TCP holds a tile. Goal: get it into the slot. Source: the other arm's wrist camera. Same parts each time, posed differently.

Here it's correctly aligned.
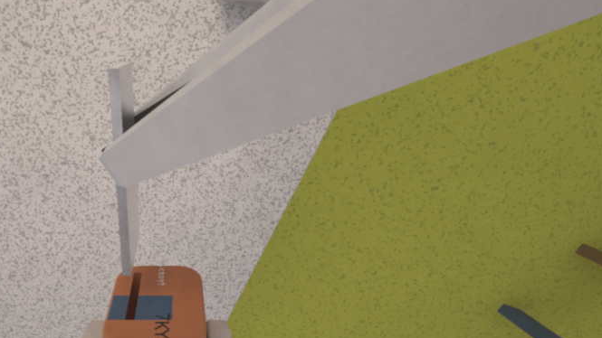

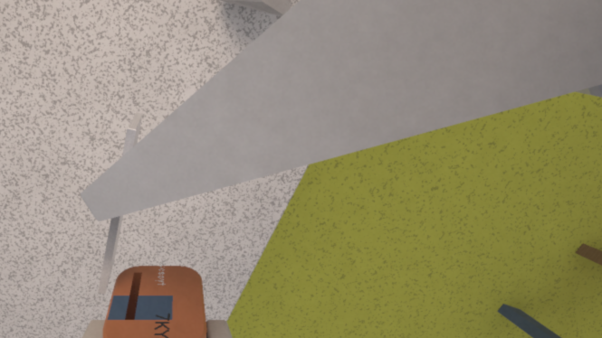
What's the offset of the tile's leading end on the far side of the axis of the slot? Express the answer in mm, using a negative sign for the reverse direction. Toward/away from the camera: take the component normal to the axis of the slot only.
+11.3

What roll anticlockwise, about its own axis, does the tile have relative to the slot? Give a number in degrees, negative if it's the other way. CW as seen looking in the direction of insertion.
+1

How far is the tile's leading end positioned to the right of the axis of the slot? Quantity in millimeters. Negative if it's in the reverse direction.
-7.4

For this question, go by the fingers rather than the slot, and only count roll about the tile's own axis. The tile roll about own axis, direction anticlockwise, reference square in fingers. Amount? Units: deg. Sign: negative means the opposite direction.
+22

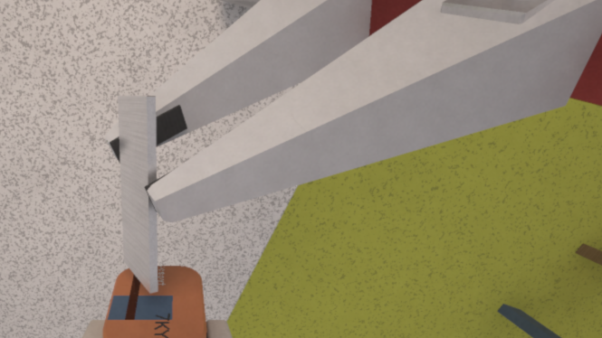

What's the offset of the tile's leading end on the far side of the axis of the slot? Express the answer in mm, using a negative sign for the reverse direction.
-0.4

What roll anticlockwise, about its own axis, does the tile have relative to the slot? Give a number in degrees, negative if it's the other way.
+27

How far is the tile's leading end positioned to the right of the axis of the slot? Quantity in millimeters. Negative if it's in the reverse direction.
+1.7

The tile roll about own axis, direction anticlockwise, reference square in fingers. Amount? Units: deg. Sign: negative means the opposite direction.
-2

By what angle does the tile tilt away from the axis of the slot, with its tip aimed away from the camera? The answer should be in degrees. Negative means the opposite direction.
-8

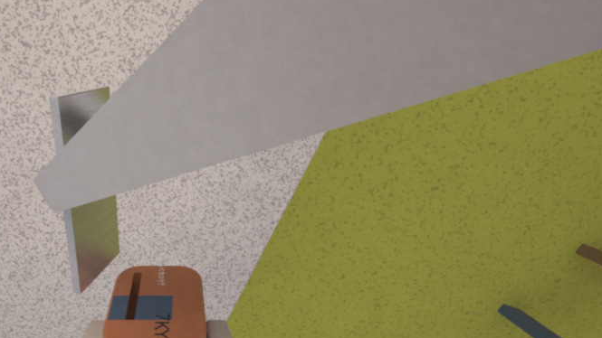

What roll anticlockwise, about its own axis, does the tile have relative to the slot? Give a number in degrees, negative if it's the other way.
-20

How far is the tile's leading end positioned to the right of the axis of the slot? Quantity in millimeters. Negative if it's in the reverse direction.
-9.4

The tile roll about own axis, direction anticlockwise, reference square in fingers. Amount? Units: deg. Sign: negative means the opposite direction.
0

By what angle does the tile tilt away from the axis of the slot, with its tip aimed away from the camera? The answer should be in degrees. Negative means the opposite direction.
0

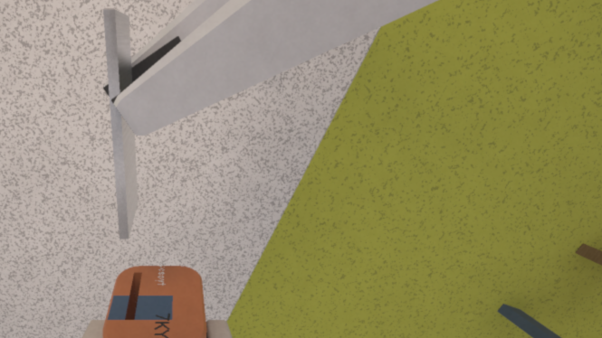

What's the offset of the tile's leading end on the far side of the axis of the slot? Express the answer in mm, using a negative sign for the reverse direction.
-0.1

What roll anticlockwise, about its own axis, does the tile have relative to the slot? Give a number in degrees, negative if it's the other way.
0

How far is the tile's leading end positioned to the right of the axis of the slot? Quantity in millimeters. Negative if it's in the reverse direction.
-0.1

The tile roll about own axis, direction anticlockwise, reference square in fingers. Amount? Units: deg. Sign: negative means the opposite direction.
-15

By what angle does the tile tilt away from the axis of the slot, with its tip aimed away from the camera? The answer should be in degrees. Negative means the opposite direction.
0

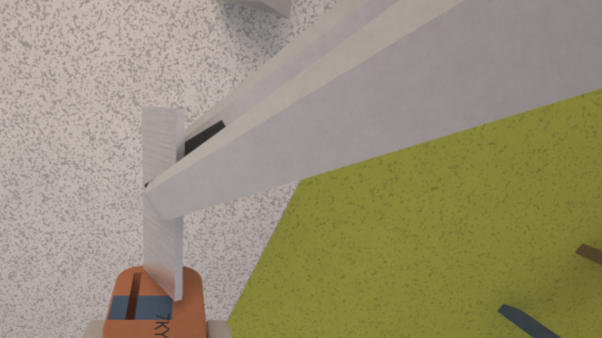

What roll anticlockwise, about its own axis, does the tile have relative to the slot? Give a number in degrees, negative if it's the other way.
+28

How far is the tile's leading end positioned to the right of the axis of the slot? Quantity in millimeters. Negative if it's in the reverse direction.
+7.8

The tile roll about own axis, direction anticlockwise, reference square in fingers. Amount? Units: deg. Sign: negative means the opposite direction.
+28

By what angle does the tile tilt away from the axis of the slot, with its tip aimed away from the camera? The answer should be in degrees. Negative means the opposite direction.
-8

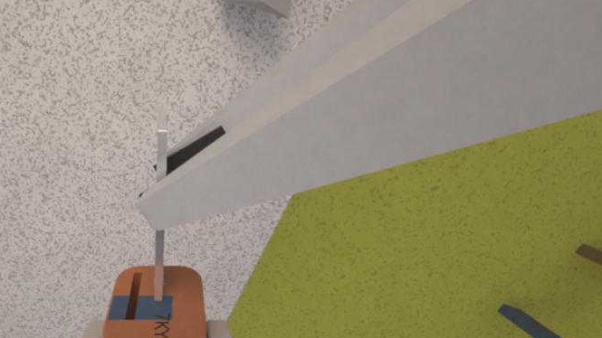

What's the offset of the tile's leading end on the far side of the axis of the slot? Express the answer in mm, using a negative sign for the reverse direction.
+6.3

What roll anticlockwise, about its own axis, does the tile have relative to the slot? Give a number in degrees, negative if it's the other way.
+3

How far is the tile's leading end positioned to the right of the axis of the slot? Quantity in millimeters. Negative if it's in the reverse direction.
+7.2

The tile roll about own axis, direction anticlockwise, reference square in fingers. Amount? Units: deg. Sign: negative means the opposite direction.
+8

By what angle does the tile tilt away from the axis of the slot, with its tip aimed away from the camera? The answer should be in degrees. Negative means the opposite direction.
+4

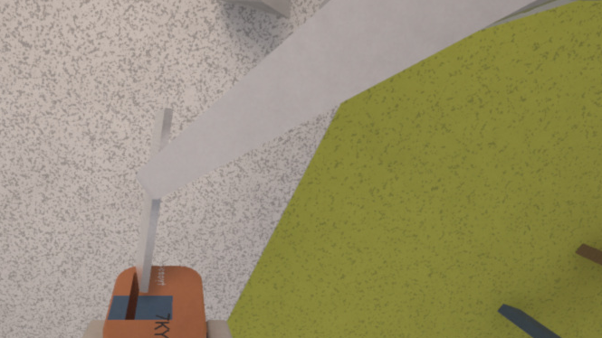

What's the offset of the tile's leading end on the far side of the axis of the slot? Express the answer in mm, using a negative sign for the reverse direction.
+4.1

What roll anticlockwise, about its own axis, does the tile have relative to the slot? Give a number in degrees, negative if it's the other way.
+9

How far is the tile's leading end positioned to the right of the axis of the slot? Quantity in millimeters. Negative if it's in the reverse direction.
+2.2

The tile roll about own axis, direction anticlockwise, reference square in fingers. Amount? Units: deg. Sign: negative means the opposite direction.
+10

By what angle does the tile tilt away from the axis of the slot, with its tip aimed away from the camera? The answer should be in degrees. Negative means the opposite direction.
-13
